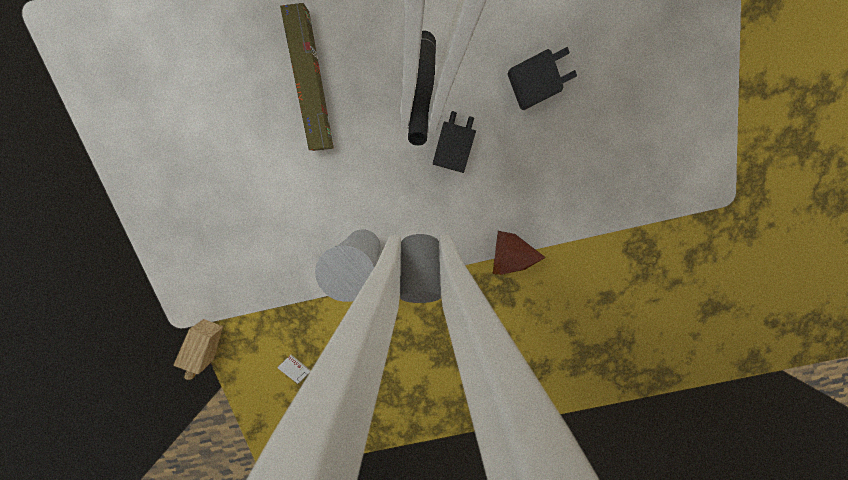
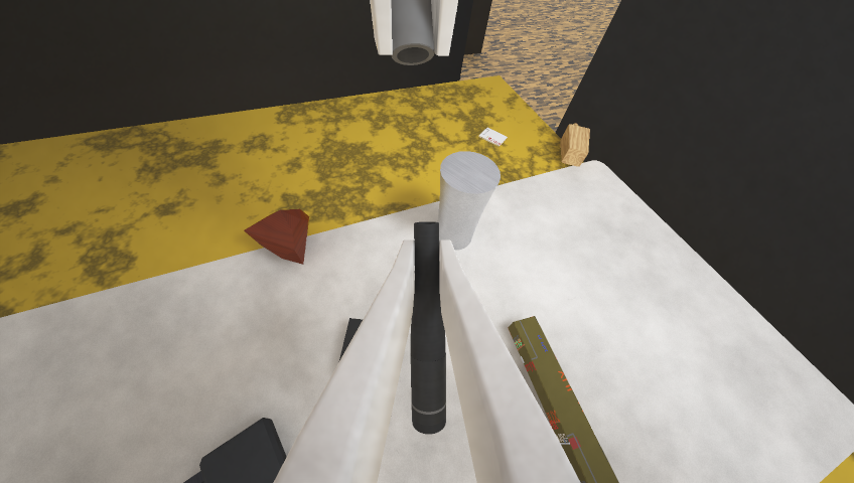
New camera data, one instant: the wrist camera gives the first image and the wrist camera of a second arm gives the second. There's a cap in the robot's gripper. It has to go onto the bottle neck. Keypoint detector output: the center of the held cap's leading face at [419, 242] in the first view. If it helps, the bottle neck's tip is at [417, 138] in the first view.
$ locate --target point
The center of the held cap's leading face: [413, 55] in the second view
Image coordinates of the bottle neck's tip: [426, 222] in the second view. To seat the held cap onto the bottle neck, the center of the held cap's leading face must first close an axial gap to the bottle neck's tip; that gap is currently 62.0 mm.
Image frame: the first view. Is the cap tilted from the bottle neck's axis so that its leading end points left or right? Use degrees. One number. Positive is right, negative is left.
-3

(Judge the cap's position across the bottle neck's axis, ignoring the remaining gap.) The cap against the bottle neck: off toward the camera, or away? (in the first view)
toward the camera

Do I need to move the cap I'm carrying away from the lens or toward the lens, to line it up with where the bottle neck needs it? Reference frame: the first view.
I need to move it away from the lens.

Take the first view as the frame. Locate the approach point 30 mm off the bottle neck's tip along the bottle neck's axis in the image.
[414, 183]

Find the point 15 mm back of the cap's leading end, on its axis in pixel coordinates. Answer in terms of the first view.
[420, 276]

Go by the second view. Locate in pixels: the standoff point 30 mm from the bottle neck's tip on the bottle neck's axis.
[425, 146]

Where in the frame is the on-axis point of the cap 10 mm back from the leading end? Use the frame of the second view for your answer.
[410, 26]

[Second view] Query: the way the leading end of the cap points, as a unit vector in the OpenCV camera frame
[0.08, 0.99, 0.12]

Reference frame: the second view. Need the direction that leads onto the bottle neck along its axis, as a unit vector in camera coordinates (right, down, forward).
[0.01, 0.99, 0.14]

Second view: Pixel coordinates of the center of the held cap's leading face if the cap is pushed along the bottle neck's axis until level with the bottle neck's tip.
[416, 223]

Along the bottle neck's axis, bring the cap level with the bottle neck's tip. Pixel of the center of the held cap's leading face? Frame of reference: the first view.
[425, 137]

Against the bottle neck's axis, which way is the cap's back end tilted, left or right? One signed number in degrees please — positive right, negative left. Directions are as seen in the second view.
-4

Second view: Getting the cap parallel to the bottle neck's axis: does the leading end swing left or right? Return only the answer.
left
